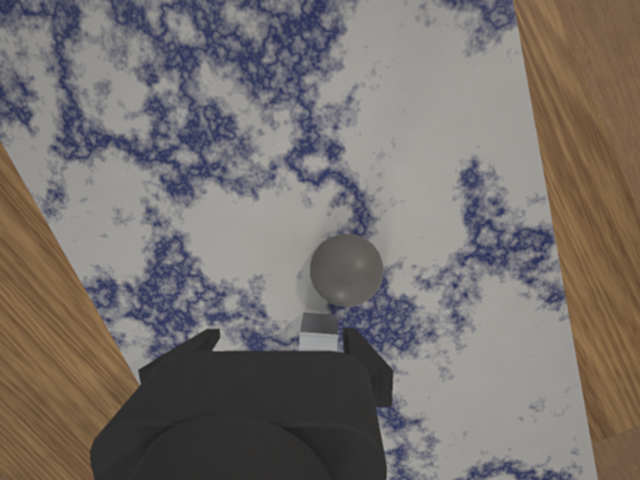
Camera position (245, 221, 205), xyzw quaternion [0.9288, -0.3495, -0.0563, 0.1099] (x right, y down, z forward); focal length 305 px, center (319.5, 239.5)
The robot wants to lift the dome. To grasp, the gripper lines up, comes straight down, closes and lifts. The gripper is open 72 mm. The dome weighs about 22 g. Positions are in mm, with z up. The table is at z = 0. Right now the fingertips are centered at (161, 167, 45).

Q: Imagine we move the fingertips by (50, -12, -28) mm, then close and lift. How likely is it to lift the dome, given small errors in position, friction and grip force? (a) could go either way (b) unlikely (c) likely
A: b

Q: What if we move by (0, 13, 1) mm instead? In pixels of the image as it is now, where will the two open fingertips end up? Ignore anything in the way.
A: (204, 318) and (328, 318)

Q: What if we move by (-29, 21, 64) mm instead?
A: (77, 425) and (257, 426)

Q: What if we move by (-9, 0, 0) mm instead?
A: (210, 342) and (330, 341)

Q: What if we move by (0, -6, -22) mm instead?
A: (238, 321) and (346, 320)
